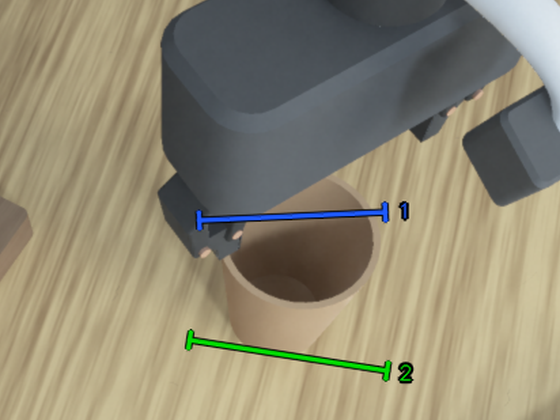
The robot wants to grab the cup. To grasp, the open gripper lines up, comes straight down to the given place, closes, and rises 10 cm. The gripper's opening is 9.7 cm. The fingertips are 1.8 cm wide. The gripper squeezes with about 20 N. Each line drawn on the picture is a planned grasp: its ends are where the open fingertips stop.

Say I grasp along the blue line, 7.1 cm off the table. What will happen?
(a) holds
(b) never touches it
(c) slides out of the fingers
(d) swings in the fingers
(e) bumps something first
a
